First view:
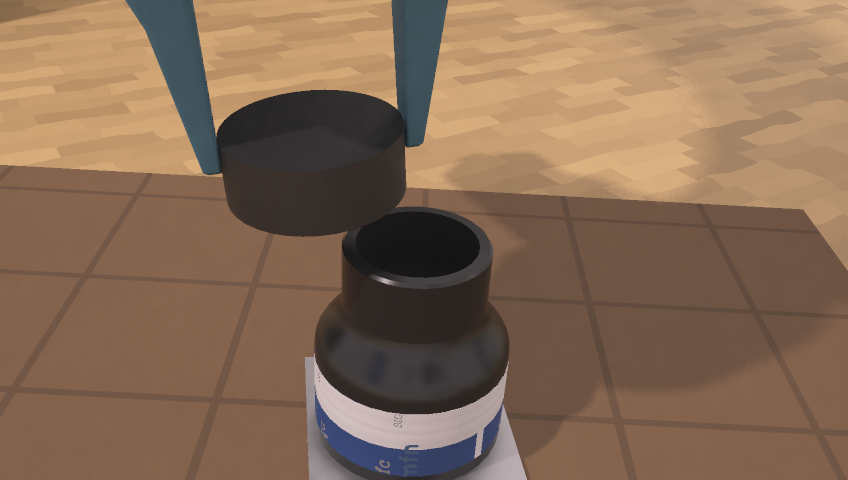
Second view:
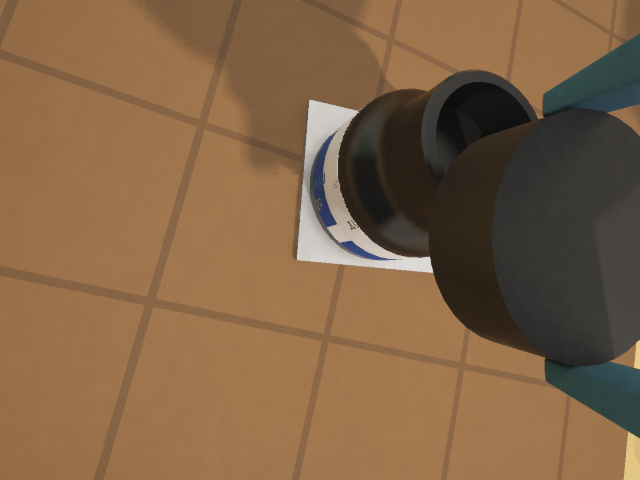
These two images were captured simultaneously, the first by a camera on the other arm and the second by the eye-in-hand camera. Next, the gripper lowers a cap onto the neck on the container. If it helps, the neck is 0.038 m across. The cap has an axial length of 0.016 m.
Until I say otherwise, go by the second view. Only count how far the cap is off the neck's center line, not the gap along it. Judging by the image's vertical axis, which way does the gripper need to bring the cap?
Up

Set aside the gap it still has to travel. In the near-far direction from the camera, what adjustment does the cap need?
Move it farther from the camera.

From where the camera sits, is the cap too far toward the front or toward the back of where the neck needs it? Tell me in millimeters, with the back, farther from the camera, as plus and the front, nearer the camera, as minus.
-13 mm

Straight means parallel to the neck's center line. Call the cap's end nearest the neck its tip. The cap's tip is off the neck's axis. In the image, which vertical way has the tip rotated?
Up

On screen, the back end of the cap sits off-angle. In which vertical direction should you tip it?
Up

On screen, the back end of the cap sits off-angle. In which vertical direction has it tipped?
Down
